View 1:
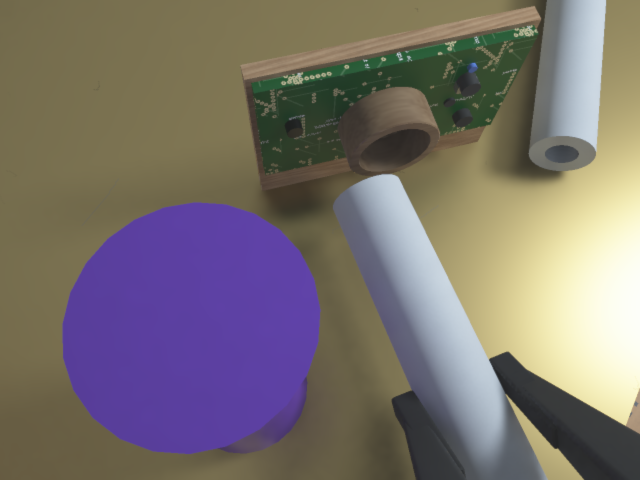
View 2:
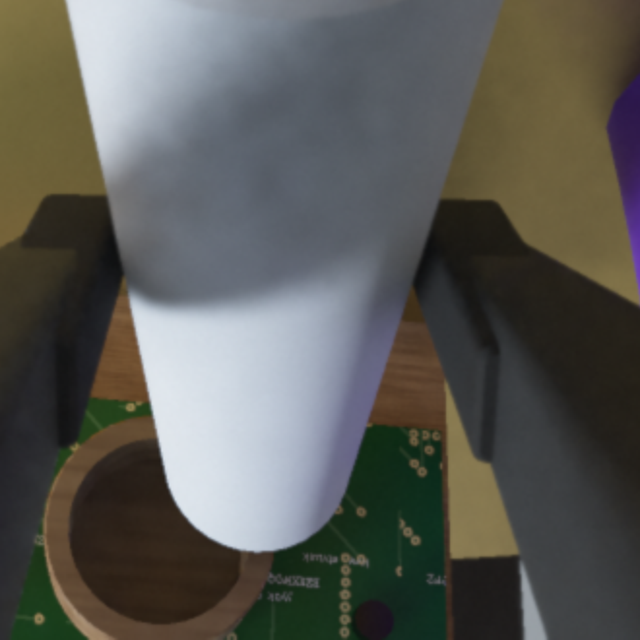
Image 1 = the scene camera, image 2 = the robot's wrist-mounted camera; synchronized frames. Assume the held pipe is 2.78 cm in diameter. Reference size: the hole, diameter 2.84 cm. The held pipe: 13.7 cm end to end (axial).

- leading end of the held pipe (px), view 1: (366, 195)
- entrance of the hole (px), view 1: (394, 151)
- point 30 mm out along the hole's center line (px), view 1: (420, 221)
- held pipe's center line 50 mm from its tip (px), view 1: (421, 313)
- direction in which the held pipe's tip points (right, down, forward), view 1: [-0.36, -0.87, 0.35]
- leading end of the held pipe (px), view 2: (256, 457)
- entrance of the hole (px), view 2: (159, 528)
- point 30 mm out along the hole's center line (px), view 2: (169, 482)
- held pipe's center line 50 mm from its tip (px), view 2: (261, 344)
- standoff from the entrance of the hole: 10 mm
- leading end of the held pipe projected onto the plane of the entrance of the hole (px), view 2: (248, 473)
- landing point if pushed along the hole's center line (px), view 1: (358, 171)

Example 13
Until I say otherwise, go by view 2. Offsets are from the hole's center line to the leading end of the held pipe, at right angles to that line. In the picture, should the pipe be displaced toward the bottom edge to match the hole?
Yes

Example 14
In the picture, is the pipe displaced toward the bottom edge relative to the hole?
No

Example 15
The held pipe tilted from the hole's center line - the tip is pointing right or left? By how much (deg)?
right, 6 degrees

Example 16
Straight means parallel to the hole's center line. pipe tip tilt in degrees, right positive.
6

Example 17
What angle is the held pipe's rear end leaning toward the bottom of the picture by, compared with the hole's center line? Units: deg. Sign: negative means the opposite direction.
0

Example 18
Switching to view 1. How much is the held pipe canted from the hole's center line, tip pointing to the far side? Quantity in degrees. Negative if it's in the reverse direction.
-1

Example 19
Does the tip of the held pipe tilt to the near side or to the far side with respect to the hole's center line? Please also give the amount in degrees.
near side, 1 degree
